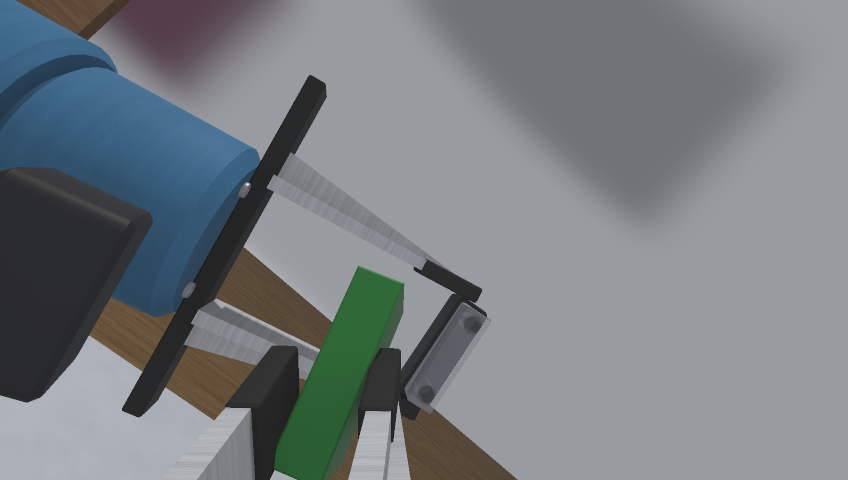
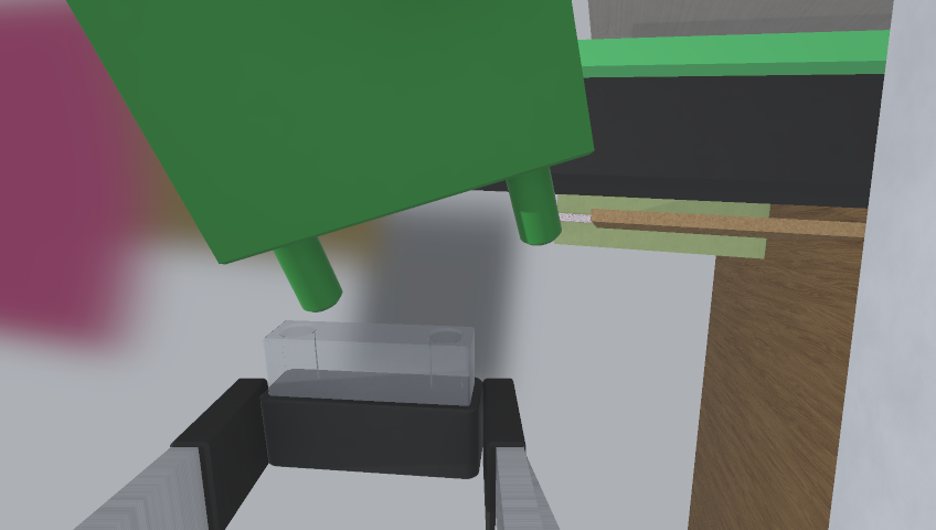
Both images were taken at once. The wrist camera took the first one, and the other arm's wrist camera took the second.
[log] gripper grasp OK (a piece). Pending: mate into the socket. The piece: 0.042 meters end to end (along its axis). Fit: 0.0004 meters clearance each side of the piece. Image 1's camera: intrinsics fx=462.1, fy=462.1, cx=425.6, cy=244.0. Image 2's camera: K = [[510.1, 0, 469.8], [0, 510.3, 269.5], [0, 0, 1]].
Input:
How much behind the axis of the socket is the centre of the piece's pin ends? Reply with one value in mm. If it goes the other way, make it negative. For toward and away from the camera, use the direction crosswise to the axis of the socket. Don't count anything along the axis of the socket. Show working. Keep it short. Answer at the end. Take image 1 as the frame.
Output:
Image 1: leading end at [359, 379], socket at [450, 360]
Image 2: leading end at [432, 270], socket at [370, 332]
Let g be the gap along the axis, d the offset away from image 1's camera, and s the offset to the right in image 1
s ≈ -26.4 mm
In image 1 it looks -10.5 mm out along the axis: 0.31 g + 0.91 d + 0.27 s = -10.5
In image 2 it looks 6.4 mm out along the axis: 0.92 g + 0.22 d + 0.31 s = 6.4
Solving: g = 18.2 mm, d = -9.9 mm
So: -9.9

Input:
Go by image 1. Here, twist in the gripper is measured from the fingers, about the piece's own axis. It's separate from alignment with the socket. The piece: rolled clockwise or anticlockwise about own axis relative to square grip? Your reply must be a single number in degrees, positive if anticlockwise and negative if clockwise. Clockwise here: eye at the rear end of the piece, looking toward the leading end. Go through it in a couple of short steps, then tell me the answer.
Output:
Across its leading end, its midline runs from [335, 437] to [381, 325]
Square in the fingers, that would run from [355, 441] to [363, 321]
So it's rolled about 20° clockwise
So: -20

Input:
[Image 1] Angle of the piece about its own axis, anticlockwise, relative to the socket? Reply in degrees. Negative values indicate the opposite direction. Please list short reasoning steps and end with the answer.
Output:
Across its leading end, its midline runs from [335, 437] to [381, 325]
Matched to the socket, that would run from [324, 431] to [391, 330]
So it's rolled about 12° anticlockwise
So: 12

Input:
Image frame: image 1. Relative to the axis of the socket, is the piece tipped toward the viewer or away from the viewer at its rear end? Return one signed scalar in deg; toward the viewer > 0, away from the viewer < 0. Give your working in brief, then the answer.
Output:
Leading end at [359, 379]
30 mm back along its center line: [347, 372]
If it were straight, that would be at [358, 423]
The difference has a component of 48.4 px toward the viewer
At about 4.82 px/mm, that's 48.4 / 4.82 = 10.0 mm
Its rear end leans asin(10.0 / 30) = 19° that way, so its leading end points away from the viewer
So: 19
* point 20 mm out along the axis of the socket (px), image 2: [363, 217]
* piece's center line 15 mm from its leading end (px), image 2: [389, 145]
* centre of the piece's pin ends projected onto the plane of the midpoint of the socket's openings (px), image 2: [436, 410]
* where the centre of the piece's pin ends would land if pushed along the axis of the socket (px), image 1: [359, 361]
